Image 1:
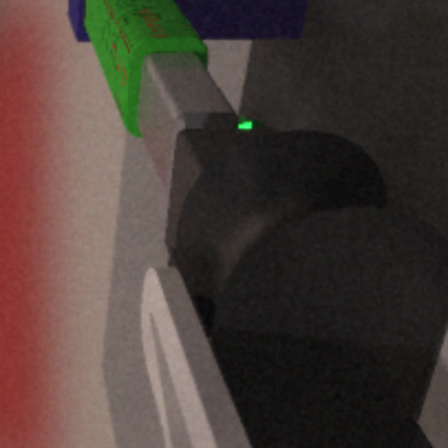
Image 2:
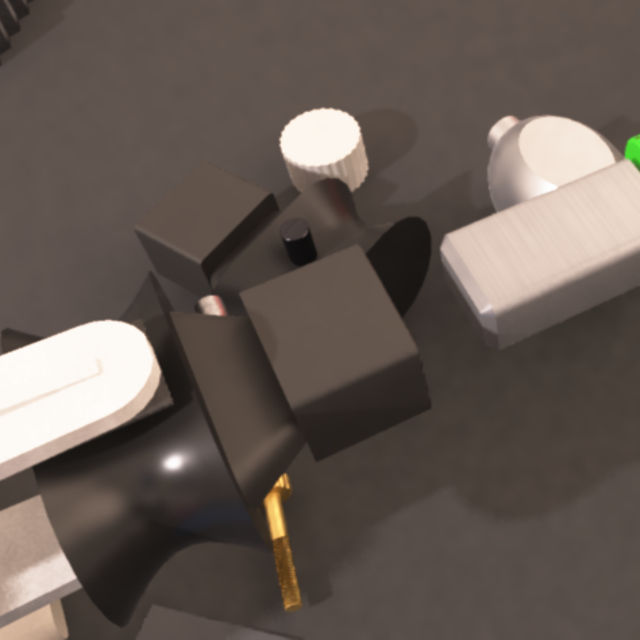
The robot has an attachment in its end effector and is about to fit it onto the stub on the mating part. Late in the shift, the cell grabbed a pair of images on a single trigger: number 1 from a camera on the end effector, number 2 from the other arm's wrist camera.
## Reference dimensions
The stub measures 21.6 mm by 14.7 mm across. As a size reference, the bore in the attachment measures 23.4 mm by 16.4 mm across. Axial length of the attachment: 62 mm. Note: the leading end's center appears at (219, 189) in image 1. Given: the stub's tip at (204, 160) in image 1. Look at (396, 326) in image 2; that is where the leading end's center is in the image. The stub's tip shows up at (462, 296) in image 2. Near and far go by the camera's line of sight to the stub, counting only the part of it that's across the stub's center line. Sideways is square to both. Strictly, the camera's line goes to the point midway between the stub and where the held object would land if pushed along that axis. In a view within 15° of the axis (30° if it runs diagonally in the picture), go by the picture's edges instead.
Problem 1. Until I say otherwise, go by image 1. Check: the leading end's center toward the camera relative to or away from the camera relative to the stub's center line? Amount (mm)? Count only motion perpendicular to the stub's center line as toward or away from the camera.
0 mm
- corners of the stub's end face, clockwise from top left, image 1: (184, 124), (233, 123), (223, 195), (176, 196)
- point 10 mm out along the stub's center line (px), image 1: (215, 181)
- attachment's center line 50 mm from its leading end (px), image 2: (132, 442)
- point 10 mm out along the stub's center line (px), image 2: (414, 318)
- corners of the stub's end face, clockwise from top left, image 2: (439, 247), (480, 313), (485, 346), (445, 281)
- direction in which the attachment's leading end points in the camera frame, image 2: [0.88, -0.40, 0.25]
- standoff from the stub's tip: 14 mm
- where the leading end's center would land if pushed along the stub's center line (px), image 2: (462, 296)
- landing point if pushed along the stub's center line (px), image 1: (204, 160)
